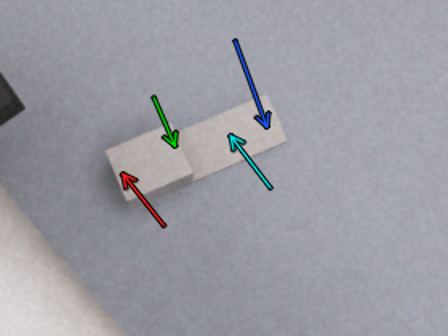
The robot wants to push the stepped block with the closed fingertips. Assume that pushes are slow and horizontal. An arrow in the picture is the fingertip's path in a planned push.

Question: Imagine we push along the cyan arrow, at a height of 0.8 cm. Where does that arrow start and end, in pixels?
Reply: From [270, 188] to [230, 136]

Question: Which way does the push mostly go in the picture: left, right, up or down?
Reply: up

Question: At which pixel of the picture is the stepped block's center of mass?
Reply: [169, 160]

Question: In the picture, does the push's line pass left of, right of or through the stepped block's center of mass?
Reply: Right of it

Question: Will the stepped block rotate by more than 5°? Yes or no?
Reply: Yes
